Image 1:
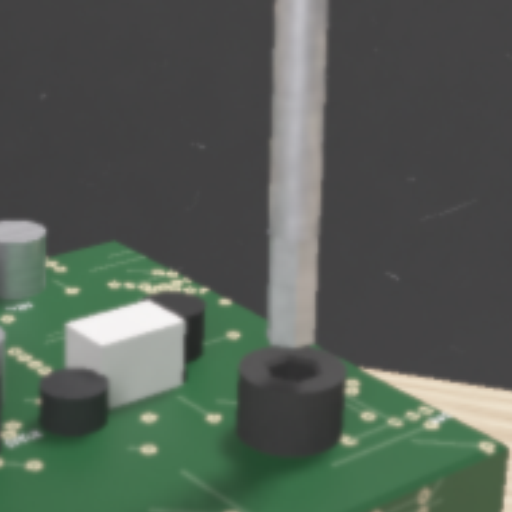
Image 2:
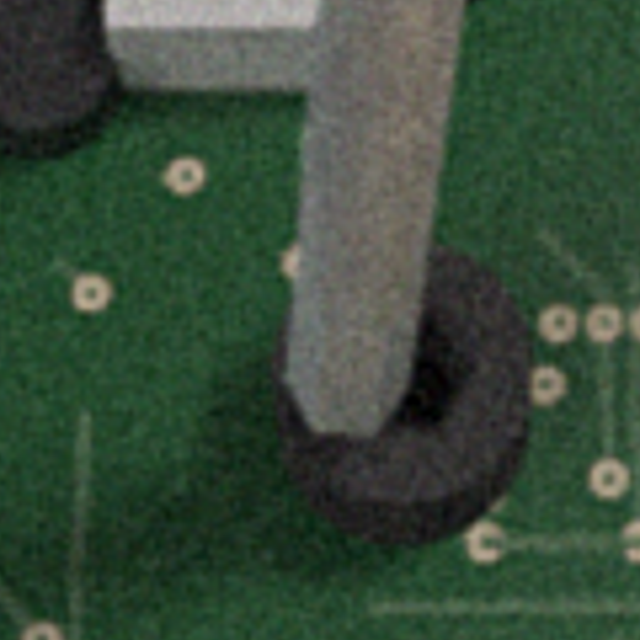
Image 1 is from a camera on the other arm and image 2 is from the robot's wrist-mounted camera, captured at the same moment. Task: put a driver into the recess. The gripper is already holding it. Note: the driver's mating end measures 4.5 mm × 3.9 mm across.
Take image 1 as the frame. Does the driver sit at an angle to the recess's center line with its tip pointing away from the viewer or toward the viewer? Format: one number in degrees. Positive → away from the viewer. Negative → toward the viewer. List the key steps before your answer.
Tip at (290, 342)
20 mm back along its center line: (297, 123)
If it were straight, that would be at (303, 129)
The difference has a component of 7.6 px away from the viewer
At about 3.37 px/mm, that's 7.6 / 3.37 = 2.3 mm
Its upper end leans asin(2.3 / 20) = 7° that way, so its tip points toward the viewer
=> -7
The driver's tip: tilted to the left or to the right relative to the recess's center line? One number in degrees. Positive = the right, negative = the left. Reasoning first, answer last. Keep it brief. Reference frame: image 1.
Tip at (290, 342)
20 mm back along its center line: (297, 123)
If it were straight, that would be at (303, 129)
The difference has a component of 5.9 px to the left
At about 11.56 px/mm, that's 5.9 / 11.56 = 0.5 mm
Its upper end leans asin(0.5 / 20) = 1° that way, so its tip points to the right
=> 1
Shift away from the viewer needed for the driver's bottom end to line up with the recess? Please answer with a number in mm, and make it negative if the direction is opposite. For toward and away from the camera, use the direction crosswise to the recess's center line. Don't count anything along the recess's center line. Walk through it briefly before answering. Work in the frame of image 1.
Image 1: tip at (290, 342), recess at (292, 368)
Image 2: tip at (346, 384), recess at (403, 367)
Let g be the gap along the axis, d the offset away from image 1's camera, and s the offset to the right in image 1
s ≈ -0.4 mm
In image 1 it looks 2.3 mm out along the axis: 0.9 g + 0.43 d = 2.3
In image 2 it looks -2.1 mm across the axis (right is positive): 0.69 d + 0.73 s = -2.1
Solving: g = 3.8 mm, d = -2.6 mm
=> 2.6
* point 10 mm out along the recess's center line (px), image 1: (299, 267)
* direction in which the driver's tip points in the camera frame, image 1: [-0.04, 0.98, 0.18]
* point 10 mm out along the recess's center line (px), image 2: (402, 284)
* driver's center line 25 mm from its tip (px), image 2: (381, 76)
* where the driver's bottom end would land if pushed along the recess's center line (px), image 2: (348, 413)
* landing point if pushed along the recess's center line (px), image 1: (288, 380)
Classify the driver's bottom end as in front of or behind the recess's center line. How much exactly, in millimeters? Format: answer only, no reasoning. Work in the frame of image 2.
in front, 1.6 mm
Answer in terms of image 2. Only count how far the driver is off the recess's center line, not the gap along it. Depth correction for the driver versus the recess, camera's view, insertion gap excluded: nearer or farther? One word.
farther
